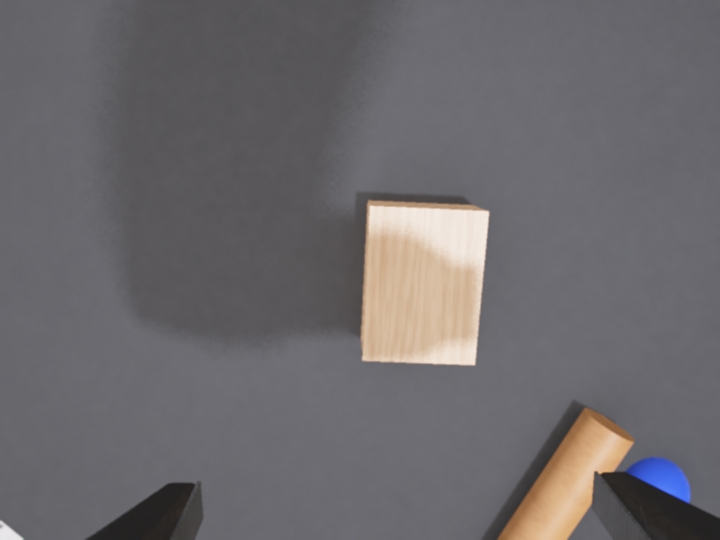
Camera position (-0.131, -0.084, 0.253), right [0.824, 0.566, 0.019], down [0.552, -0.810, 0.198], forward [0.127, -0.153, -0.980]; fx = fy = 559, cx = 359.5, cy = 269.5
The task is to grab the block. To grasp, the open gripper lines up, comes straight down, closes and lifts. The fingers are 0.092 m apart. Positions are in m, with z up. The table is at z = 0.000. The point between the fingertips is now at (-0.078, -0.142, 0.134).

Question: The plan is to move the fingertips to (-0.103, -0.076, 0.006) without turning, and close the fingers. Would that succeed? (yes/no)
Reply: no

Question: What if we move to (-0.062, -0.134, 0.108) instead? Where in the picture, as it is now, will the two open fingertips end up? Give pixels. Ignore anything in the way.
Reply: (290, 449) and (613, 441)

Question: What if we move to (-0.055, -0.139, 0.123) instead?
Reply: (296, 508) and (649, 499)

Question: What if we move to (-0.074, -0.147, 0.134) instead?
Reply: (204, 522) and (590, 512)

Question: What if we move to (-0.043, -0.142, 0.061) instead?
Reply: (333, 427) and (579, 421)

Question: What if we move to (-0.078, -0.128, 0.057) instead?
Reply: (277, 342) and (526, 337)
